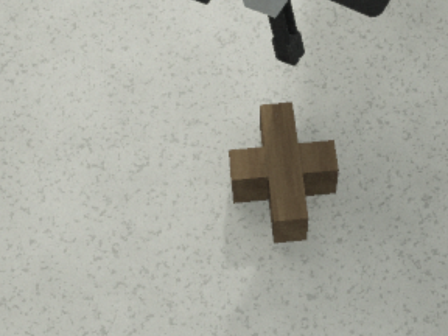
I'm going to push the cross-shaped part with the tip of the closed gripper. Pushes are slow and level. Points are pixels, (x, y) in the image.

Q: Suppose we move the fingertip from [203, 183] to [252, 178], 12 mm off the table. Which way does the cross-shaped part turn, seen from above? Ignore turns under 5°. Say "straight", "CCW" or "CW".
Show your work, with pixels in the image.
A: In the image, it goes mostly right.
The center of mass is at [283, 172].
The push's line passes through the center of mass.
Pushing right, through the center of mass, slides it with almost no turn.
Answer: straight
